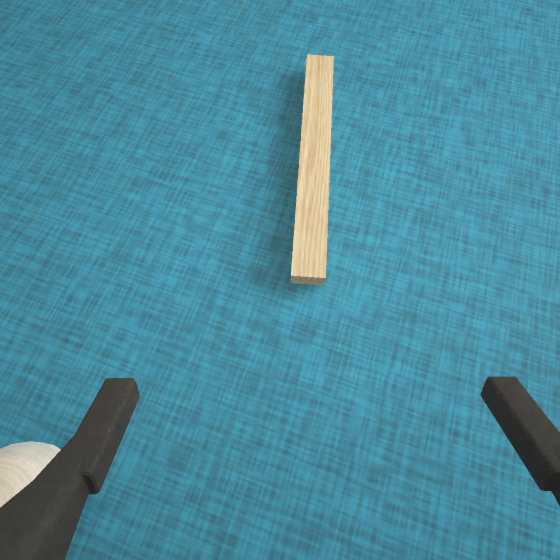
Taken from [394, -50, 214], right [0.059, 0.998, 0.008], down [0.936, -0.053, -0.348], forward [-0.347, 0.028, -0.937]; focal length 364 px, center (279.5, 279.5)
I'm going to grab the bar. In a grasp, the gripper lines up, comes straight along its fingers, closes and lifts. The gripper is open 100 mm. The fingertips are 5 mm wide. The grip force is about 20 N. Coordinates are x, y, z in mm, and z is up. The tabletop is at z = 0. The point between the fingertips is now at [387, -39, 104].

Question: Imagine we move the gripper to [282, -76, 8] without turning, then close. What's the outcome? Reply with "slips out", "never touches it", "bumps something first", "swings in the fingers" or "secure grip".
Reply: bumps something first

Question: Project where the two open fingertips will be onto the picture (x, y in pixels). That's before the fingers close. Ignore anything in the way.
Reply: [147, 229] and [304, 229]

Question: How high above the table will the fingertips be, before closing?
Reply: 8 mm
